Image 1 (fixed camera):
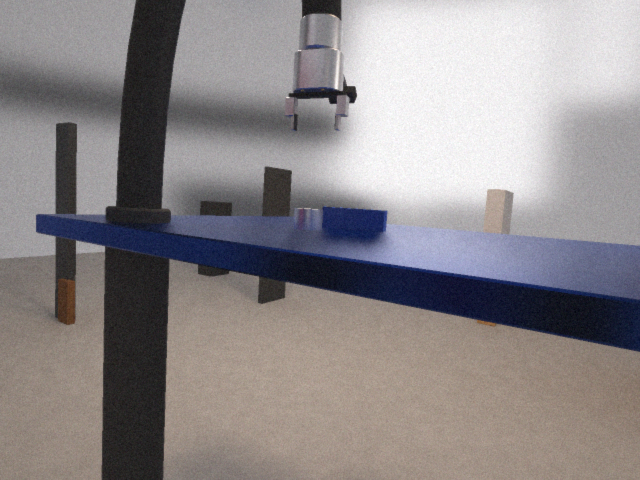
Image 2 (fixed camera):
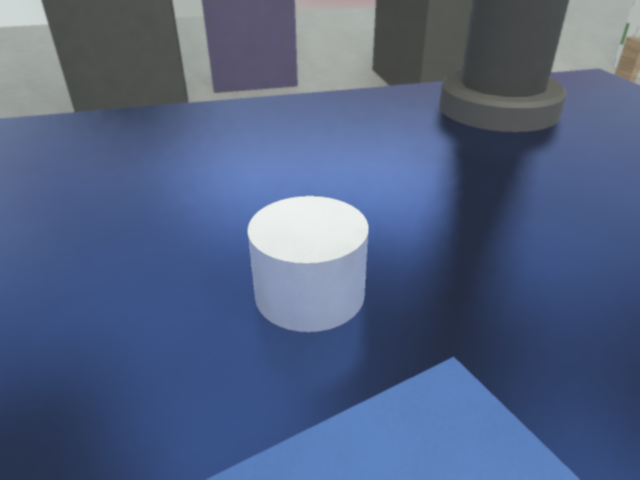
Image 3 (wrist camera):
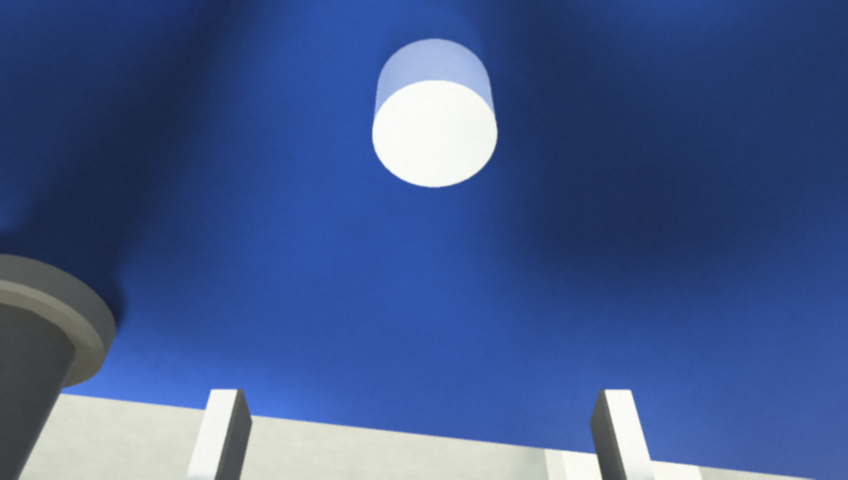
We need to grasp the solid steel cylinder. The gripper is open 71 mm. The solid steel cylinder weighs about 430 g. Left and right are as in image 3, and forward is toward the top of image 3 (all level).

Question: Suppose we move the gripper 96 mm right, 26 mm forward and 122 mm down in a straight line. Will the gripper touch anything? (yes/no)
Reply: no
